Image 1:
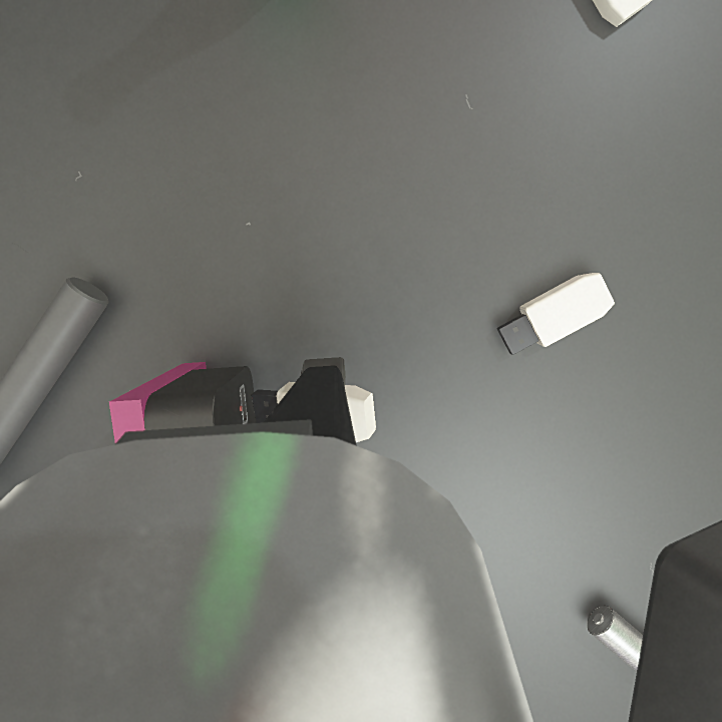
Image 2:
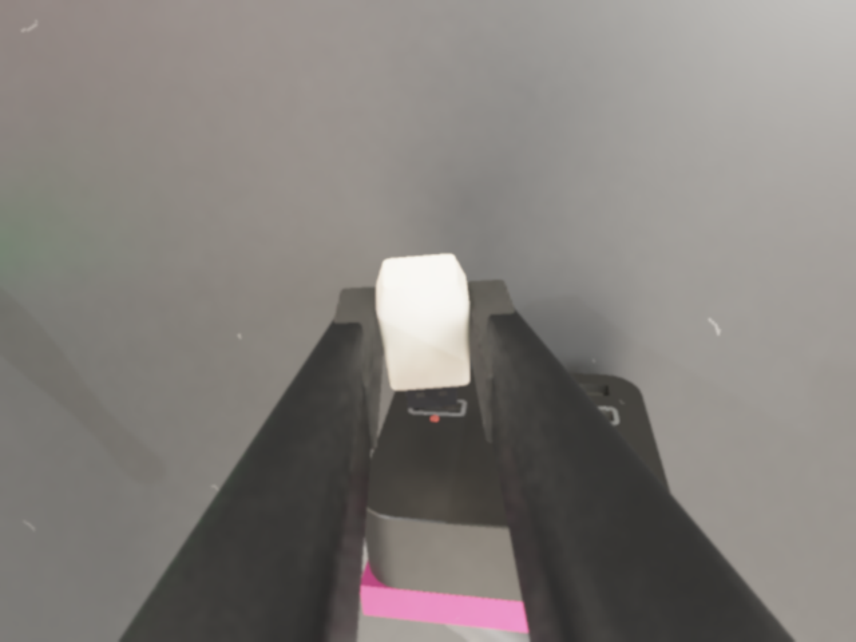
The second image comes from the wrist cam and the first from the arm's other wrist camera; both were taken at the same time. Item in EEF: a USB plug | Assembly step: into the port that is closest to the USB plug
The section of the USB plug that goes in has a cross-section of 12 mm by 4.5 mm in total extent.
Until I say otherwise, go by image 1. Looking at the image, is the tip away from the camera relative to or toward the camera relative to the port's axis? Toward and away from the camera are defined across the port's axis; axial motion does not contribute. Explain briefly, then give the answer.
Image 1: tip at (256, 406), port at (243, 404)
Image 2: tip at (432, 399), port at (437, 406)
Let g be the gap along the axis, d the offset away from image 1's camera, and s the offset downward in image 1
s ≈ 1.1 mm
In image 1 it looks 4.6 mm out along the axis: 0.97 g + 0.23 d = 4.6
In image 2 it looks -1.2 mm across the axis (right is positive): 0.39 d + 0.92 s = -1.2
Solving: g = 6.1 mm, d = -5.7 mm
Final answer: Toward
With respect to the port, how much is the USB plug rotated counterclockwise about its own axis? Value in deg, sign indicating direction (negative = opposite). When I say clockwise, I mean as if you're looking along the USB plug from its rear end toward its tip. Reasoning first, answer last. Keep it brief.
Across its tip, its midline runs from (254, 391) to (259, 422)
Matched to the port, that would run from (255, 390) to (257, 423)
So it's rolled about 11° counterclockwise
Final answer: 11
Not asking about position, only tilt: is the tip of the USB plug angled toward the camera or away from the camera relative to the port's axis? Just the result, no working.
Away
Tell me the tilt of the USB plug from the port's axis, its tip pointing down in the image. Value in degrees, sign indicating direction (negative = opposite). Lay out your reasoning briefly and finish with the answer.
Tip at (256, 406)
30 mm back along its center line: (332, 413)
If it were straight, that would be at (340, 401)
The difference has a component of 10.6 px down in the image
At about 2.89 px/mm, that's 10.6 / 2.89 = 3.7 mm
Its rear end leans asin(3.7 / 30) = 7° that way, so its tip points up in the image
Final answer: -7
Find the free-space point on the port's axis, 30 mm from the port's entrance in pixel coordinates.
(324, 399)
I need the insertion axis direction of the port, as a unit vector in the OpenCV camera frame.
[-1.00, 0.07, 0.02]
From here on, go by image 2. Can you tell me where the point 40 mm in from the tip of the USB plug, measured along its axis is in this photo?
(420, 284)
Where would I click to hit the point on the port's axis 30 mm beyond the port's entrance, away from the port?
(432, 301)
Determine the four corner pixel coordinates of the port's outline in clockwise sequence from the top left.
(415, 400), (462, 402), (460, 413), (412, 411)
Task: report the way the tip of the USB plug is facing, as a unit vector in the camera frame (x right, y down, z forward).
[0.06, 0.66, 0.75]
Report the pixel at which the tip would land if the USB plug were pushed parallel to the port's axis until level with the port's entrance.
(433, 419)
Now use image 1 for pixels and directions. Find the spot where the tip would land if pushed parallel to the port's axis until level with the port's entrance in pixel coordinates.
(240, 408)
